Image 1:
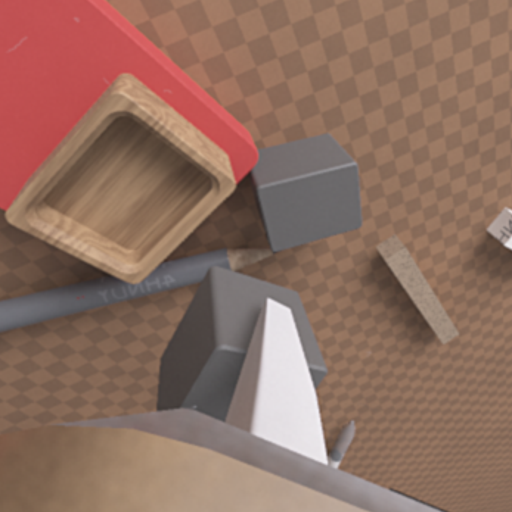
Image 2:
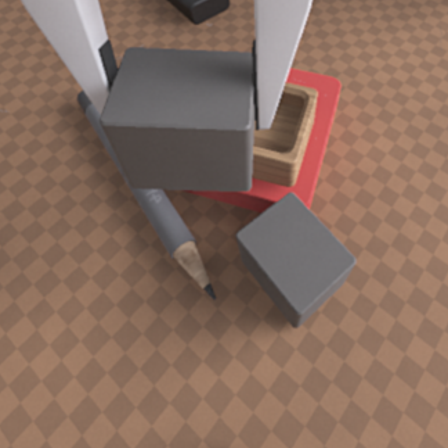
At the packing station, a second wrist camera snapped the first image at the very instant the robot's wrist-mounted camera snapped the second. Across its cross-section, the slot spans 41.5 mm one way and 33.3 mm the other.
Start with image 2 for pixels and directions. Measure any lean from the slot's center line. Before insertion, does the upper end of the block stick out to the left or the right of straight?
right

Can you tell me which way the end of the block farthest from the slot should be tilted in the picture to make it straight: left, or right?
Left

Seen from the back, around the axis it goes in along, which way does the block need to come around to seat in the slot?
Clockwise

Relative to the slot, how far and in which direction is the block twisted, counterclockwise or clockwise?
It's twisted 16° counterclockwise.

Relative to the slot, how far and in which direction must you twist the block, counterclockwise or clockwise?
Twist it 16° clockwise.

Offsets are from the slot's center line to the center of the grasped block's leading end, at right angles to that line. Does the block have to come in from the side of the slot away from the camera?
No

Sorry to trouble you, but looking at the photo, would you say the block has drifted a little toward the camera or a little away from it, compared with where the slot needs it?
toward

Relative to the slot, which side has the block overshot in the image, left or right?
Left

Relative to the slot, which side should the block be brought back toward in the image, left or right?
Right

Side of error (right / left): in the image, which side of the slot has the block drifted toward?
Left

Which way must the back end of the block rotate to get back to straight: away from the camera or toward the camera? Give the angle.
Toward the camera, 2°
